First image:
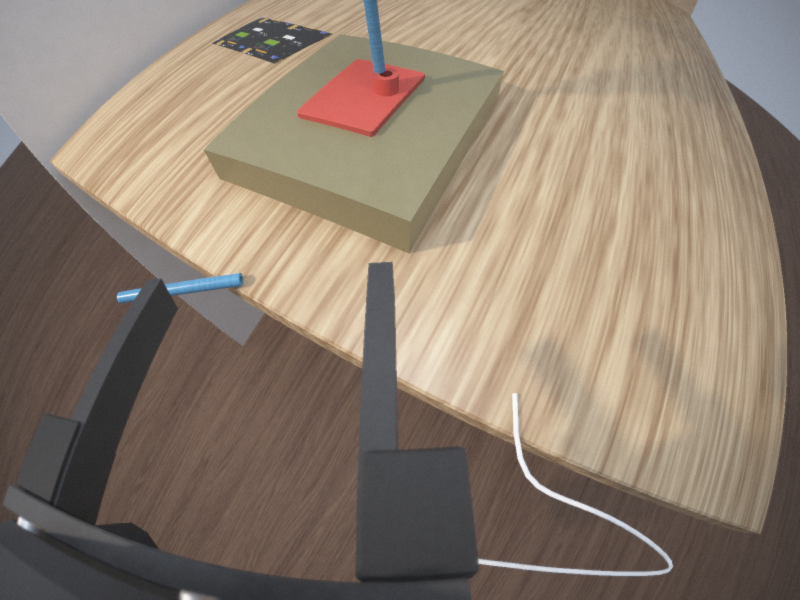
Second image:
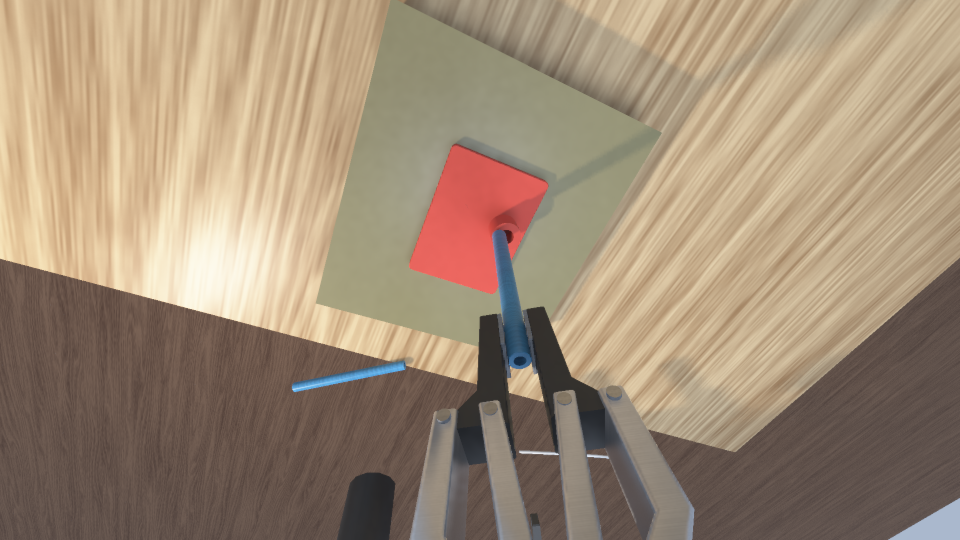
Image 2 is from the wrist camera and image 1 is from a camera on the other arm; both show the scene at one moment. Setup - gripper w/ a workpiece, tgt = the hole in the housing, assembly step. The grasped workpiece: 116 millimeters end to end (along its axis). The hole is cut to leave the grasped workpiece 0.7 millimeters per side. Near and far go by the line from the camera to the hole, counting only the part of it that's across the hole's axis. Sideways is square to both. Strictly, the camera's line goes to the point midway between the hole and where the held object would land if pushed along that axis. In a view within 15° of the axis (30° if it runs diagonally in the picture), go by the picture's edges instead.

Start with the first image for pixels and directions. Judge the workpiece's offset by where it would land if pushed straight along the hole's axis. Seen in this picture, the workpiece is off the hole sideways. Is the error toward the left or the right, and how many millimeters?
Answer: Toward the left, 5.0 mm
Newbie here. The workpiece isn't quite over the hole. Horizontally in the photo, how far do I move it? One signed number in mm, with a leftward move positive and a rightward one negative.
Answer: -5.0 mm
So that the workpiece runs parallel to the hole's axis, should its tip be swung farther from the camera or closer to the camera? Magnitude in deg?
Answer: closer, 1°
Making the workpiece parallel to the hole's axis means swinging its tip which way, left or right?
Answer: left
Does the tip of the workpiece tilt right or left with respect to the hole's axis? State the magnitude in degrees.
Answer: right, 4°
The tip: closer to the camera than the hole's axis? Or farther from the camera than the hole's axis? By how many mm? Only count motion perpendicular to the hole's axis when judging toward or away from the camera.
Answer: farther, 2.4 mm
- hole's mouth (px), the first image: (386, 73)
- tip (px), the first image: (379, 70)
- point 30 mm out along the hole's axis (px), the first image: (385, 41)
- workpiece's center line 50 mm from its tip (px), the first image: (372, 16)
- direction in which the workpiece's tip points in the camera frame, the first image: [0.07, 0.38, 0.92]
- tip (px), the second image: (499, 236)
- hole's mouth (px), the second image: (506, 237)
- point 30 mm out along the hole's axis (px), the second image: (513, 256)
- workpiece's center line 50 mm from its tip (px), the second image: (505, 274)
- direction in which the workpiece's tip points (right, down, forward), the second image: [-0.02, -0.50, 0.86]
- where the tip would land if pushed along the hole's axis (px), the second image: (498, 234)
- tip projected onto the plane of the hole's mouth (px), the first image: (379, 72)
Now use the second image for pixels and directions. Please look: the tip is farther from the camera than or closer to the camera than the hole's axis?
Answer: closer
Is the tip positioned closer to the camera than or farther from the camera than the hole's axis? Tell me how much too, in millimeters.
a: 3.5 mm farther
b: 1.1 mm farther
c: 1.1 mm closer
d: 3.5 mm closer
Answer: d
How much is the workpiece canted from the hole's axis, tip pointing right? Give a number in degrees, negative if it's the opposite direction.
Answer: 4
